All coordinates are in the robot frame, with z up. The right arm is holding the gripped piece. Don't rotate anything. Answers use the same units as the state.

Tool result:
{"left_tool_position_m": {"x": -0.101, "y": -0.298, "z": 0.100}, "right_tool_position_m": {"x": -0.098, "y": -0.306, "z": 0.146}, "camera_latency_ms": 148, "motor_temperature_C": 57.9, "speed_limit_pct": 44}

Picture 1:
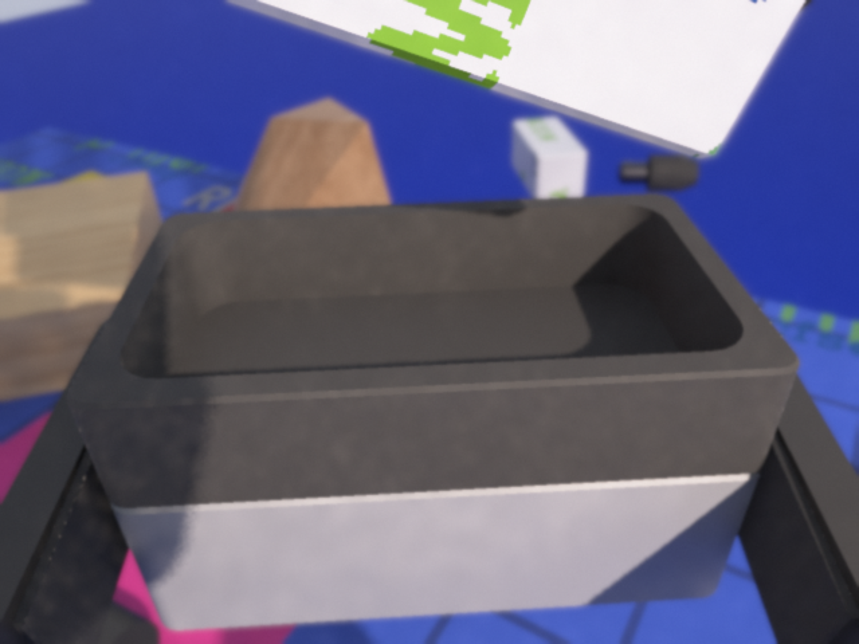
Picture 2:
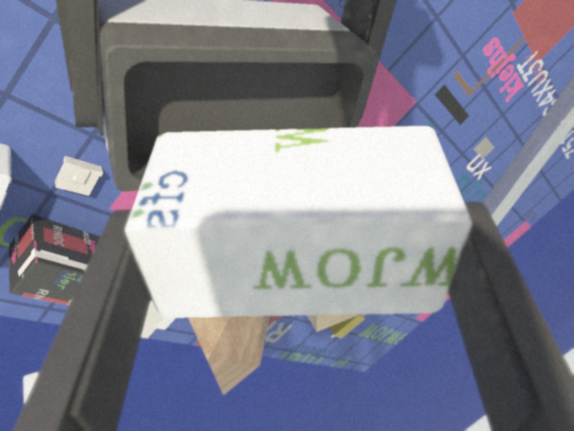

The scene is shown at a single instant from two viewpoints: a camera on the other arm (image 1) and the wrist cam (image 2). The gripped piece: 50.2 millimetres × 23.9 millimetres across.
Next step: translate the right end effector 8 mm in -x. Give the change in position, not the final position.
{"x": -0.008, "y": 0.000, "z": 0.000}
